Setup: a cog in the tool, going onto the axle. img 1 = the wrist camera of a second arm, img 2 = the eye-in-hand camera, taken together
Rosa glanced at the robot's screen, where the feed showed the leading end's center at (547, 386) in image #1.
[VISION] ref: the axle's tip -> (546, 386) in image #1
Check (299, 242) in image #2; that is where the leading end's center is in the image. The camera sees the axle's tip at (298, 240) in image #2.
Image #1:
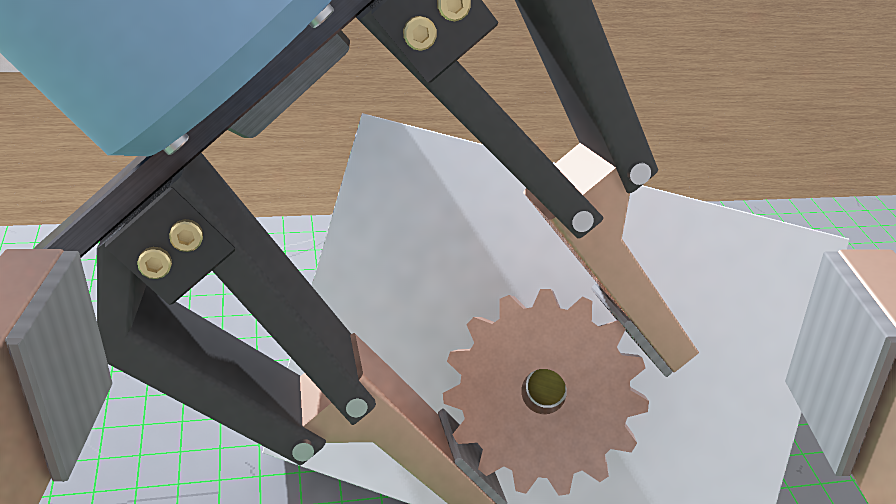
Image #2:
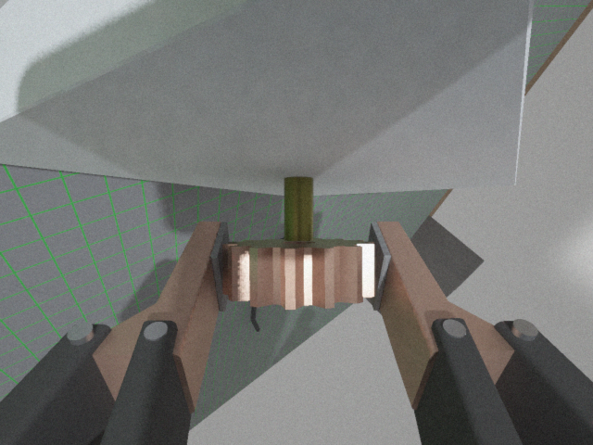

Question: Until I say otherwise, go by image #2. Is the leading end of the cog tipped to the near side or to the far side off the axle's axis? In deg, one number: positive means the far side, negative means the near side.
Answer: 0
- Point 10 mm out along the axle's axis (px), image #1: (544, 389)
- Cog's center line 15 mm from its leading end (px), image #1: (543, 391)
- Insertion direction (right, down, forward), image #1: [0.17, 0.08, 0.98]
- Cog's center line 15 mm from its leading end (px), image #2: (299, 289)
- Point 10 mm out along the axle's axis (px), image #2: (298, 271)
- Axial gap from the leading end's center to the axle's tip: 0.7 mm
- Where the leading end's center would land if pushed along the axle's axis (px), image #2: (299, 240)
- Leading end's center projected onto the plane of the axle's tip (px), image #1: (547, 386)
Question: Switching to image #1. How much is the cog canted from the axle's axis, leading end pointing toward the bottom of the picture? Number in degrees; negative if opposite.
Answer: 0
